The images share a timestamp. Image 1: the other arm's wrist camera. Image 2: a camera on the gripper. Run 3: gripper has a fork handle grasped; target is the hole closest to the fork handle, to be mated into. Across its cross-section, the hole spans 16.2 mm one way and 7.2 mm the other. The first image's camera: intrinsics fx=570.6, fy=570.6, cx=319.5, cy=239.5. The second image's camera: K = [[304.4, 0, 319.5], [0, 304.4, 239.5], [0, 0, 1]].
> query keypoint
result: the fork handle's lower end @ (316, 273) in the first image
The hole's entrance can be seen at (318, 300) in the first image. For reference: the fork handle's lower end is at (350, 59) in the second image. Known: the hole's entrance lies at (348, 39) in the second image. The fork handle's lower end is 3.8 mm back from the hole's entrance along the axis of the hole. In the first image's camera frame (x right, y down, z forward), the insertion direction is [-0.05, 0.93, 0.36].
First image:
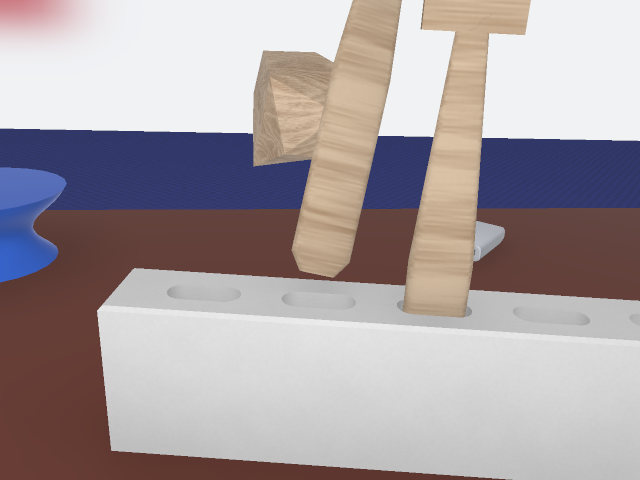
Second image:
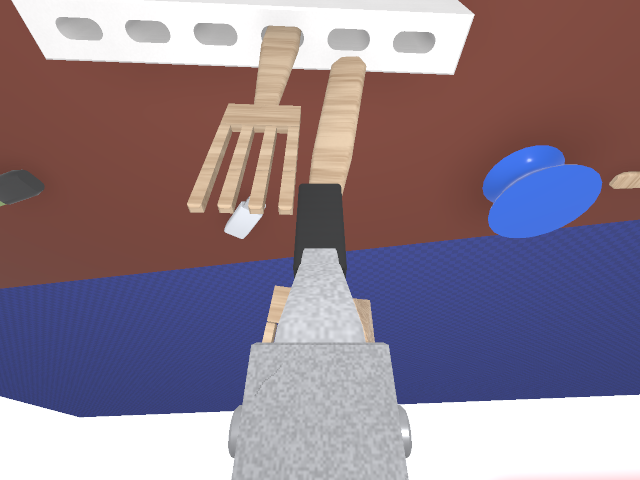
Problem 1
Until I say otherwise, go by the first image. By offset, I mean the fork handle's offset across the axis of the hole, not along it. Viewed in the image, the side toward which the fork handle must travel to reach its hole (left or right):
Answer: Right
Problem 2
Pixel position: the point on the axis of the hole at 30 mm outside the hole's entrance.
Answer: (326, 165)
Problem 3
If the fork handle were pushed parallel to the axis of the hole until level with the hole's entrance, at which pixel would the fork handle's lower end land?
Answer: (315, 289)
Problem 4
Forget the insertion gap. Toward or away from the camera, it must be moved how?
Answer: Toward the camera
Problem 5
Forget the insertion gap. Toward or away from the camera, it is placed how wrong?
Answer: Too far away from the camera
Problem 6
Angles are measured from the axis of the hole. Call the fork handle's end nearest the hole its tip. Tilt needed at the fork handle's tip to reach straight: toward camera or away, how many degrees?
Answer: Away, 20°
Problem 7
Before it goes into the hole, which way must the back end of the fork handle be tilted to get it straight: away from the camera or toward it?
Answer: The back end must be tilted 20° toward the camera.
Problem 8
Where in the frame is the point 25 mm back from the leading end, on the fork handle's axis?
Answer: (341, 164)
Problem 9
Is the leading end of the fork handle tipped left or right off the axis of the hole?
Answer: left
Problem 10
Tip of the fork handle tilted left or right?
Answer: Left
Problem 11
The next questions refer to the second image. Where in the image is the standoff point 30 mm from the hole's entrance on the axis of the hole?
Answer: (354, 71)
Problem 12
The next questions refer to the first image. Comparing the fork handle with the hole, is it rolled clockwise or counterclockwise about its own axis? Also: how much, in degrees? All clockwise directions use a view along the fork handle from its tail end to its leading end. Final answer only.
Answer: counterclockwise, 11°
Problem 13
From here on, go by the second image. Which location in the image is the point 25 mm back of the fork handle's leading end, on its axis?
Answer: (340, 109)
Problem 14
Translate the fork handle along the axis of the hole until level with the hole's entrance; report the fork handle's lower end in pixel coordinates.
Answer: (349, 56)
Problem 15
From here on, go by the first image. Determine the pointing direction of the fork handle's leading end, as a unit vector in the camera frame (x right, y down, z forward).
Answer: [-0.22, 0.98, 0.02]
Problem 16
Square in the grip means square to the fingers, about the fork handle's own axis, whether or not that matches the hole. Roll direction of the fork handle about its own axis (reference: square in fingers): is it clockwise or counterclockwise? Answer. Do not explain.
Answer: counterclockwise
